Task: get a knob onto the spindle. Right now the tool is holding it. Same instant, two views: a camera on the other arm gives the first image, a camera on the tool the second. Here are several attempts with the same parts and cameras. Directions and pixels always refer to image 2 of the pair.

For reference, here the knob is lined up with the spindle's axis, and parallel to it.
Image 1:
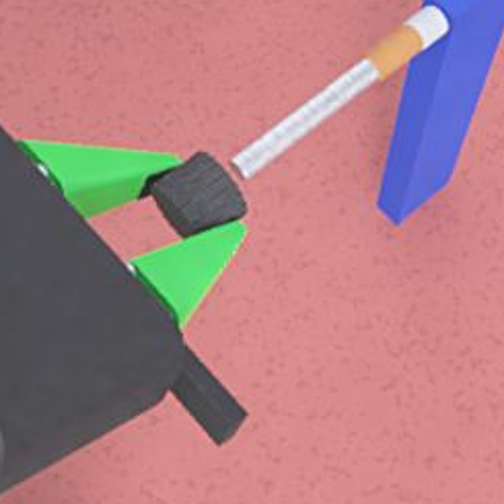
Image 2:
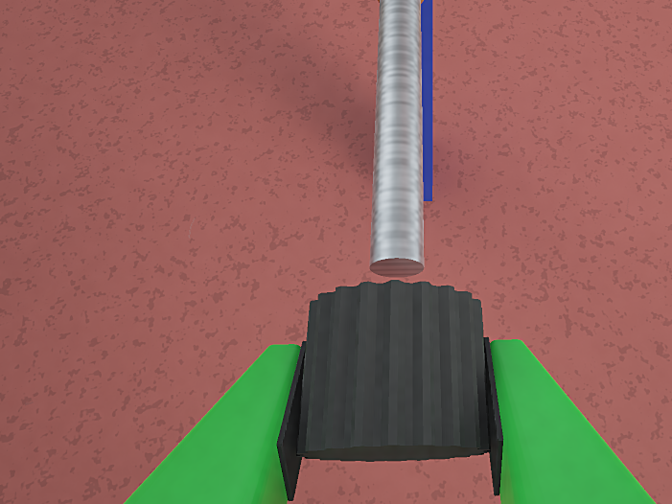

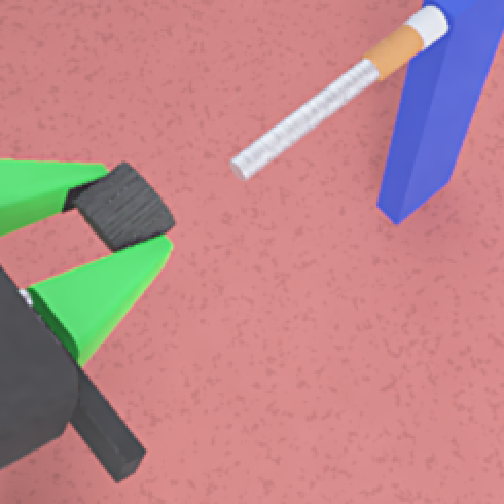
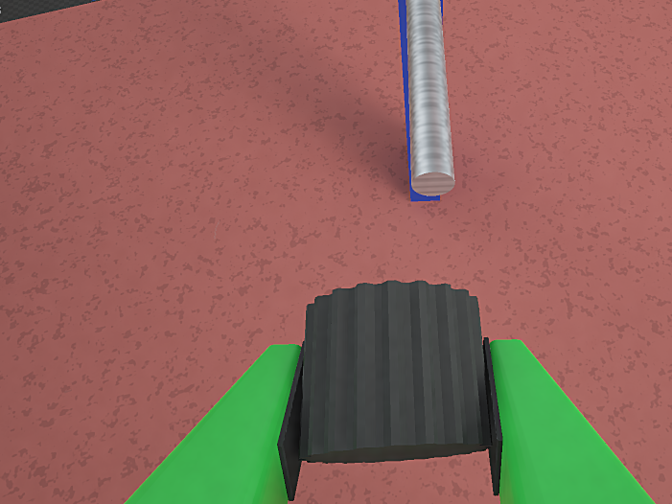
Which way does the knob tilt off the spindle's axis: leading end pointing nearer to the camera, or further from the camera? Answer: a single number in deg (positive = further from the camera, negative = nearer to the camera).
-4.4
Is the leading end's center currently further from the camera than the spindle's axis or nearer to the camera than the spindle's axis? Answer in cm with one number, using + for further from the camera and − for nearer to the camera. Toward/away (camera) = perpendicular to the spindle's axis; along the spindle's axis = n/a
-0.94
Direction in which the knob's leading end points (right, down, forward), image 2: [-0.06, -0.86, 0.50]
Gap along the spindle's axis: 2.51 cm
